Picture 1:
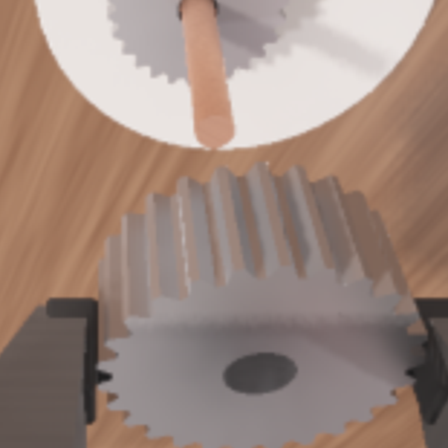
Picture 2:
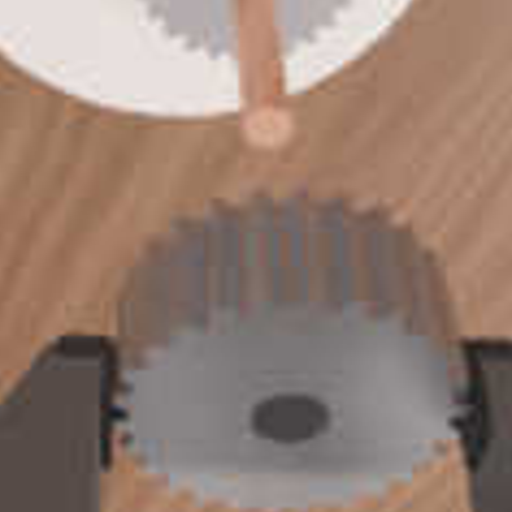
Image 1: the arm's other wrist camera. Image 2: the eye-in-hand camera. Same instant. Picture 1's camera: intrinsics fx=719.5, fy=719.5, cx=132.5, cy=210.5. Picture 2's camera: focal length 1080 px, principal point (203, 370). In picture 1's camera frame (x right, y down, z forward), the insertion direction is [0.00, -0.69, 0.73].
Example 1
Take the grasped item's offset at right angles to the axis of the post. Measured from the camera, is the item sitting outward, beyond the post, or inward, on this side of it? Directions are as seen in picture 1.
Inward

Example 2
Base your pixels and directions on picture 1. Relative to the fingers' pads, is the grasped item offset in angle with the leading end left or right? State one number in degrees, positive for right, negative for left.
-1.4
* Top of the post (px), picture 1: (215, 132)
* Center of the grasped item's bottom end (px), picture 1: (241, 272)
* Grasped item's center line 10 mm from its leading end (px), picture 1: (251, 328)
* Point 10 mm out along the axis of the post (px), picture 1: (220, 167)
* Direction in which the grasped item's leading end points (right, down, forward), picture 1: [-0.03, -0.69, 0.72]
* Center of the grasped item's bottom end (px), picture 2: (281, 312)
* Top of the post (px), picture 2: (268, 127)
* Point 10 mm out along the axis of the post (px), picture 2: (273, 171)
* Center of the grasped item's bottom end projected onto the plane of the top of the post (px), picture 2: (262, 136)
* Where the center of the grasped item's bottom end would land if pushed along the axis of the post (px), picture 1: (219, 124)
